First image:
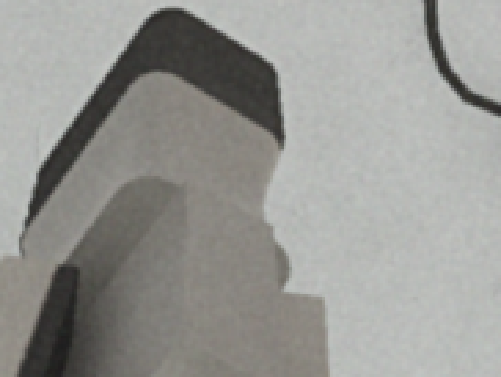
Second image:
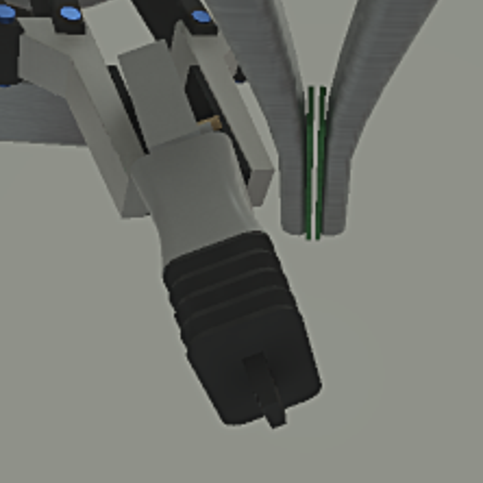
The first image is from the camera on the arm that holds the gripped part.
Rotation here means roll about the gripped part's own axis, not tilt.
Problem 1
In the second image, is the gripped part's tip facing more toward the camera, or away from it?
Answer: Toward
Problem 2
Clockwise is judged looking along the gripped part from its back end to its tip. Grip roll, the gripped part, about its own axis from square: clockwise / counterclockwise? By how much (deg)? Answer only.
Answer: 27 deg clockwise
